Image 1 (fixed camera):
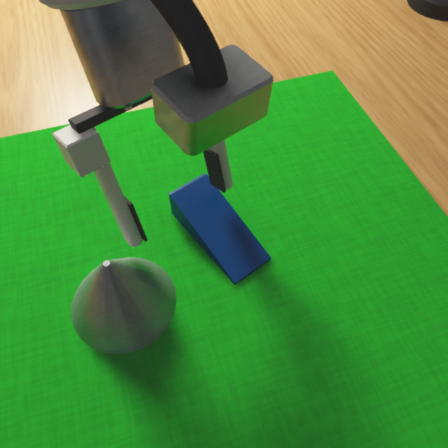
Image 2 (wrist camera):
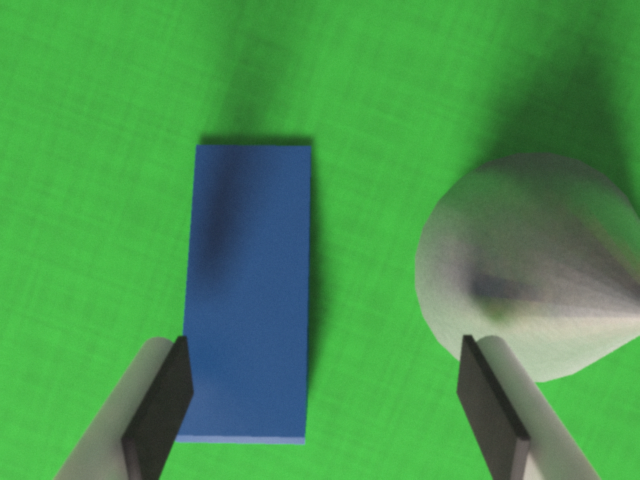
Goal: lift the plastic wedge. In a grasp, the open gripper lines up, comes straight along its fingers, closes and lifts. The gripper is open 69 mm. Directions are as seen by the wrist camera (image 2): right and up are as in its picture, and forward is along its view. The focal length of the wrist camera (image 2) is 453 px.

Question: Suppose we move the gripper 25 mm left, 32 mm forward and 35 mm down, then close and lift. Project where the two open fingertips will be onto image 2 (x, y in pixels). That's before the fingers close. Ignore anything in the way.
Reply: [143, 444] and [353, 444]

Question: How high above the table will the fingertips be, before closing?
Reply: 8 mm

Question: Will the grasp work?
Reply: No

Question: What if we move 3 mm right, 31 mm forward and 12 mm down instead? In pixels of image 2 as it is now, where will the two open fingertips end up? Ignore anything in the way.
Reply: [227, 374] and [439, 374]

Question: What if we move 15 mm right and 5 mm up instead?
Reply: [248, 346] and [515, 345]

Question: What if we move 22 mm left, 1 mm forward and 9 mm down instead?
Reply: [106, 399] and [371, 398]
